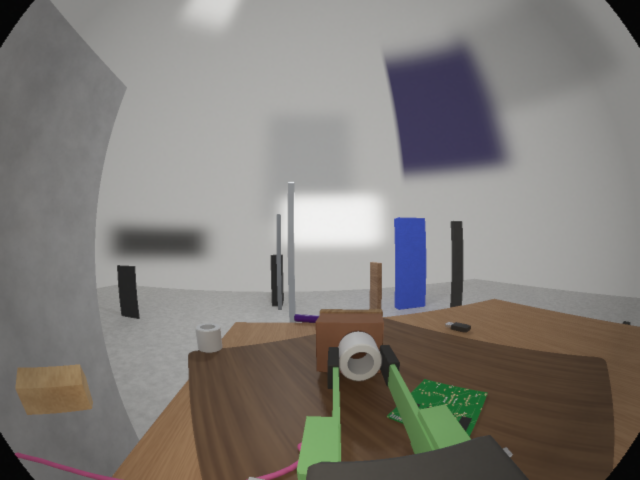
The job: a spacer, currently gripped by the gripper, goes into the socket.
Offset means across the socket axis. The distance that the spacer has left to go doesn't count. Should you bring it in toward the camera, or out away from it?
Out away from it

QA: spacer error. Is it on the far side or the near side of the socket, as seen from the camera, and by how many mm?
Near side, 2.2 mm

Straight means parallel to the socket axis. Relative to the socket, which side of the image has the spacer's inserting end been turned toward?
Left

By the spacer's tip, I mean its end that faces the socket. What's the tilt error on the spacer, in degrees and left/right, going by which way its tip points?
6° left

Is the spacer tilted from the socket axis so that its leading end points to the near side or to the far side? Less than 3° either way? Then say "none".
none

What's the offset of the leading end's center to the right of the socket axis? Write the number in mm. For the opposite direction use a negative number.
-0.1
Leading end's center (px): x=357, y=349
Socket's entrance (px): x=357, y=347
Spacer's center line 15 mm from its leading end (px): x=359, y=356
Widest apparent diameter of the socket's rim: 37 px
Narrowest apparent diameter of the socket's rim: 32 px
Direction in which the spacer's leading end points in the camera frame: [0.06, 0.06, 1.00]
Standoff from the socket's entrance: 8.5 mm
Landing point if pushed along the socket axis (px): x=357, y=345
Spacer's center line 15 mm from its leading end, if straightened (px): x=356, y=356
